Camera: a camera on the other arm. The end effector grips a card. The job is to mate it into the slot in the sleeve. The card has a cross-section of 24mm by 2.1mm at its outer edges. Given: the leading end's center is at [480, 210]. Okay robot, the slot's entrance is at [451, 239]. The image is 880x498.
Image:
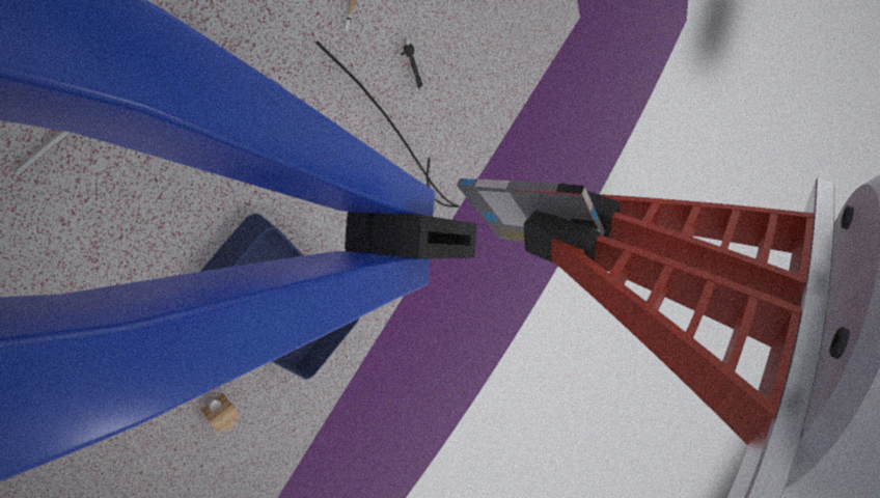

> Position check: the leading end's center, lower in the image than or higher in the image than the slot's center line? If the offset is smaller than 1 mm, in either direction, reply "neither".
Higher
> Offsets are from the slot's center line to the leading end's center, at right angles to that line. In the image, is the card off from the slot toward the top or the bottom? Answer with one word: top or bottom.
top
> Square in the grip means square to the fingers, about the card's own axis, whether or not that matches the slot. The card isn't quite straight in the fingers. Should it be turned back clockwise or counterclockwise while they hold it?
It should be turned back clockwise, 21 degrees.
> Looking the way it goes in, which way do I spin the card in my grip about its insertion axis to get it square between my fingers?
Clockwise
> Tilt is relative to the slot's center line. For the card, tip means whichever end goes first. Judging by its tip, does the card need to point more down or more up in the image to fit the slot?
down
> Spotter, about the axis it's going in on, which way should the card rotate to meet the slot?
Counterclockwise
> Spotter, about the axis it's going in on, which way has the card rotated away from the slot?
Clockwise
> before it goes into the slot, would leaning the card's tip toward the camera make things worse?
no
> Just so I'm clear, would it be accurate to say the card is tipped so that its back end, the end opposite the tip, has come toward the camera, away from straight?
Yes
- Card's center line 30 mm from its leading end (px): [590, 221]
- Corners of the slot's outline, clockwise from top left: [428, 230], [471, 235], [470, 245], [427, 243]
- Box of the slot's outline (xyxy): [427, 230, 471, 245]
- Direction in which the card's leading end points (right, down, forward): [-0.75, -0.13, 0.64]
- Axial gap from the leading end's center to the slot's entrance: 7.7 mm
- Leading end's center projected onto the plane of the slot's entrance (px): [453, 209]
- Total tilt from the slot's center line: 13 degrees
